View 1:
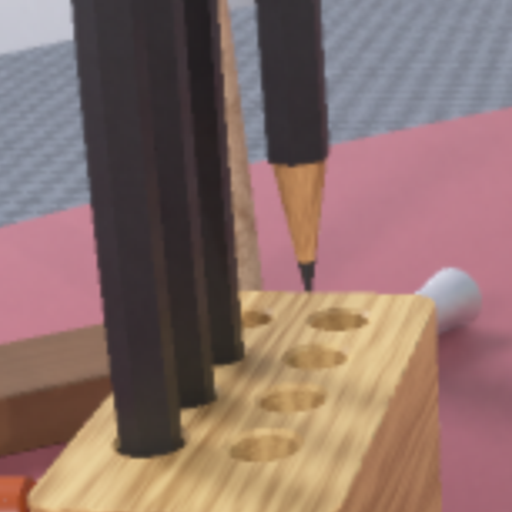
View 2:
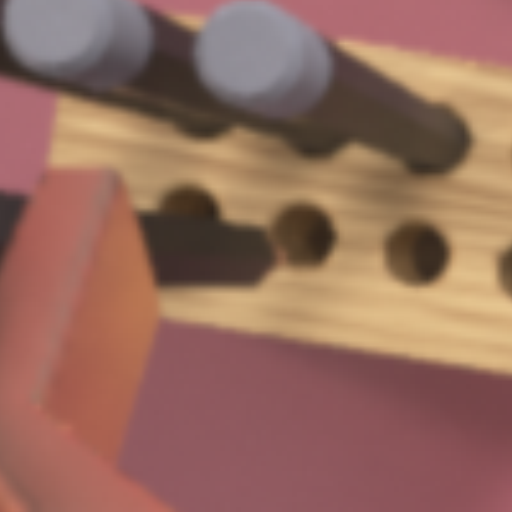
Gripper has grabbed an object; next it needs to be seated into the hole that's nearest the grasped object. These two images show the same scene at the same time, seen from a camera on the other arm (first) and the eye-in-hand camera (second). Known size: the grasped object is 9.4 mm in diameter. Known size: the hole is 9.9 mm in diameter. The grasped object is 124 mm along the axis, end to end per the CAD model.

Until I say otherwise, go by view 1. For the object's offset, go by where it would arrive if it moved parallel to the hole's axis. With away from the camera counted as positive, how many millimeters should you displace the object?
-1 mm

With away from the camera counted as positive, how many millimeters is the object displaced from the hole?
1 mm

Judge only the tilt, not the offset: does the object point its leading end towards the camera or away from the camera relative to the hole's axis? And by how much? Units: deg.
1 deg away

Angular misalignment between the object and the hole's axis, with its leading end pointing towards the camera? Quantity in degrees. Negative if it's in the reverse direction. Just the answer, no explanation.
-1

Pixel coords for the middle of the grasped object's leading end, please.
(308,292)

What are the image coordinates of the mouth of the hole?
(292,397)

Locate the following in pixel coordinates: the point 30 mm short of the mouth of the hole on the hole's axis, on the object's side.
(279,206)

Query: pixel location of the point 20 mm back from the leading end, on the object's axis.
(299,162)

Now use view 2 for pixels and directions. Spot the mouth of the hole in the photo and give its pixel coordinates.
(302,236)

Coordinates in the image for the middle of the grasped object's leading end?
(286,258)

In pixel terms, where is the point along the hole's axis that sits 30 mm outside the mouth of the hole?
(245,231)

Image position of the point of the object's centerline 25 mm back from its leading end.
(230,254)

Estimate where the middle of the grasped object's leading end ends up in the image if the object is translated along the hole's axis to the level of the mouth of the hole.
(314,259)

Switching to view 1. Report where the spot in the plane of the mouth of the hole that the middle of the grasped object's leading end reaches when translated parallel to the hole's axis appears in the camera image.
(315,392)

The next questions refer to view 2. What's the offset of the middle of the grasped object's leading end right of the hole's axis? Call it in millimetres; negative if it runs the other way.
2

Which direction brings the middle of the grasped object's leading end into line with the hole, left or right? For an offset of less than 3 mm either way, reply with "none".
none
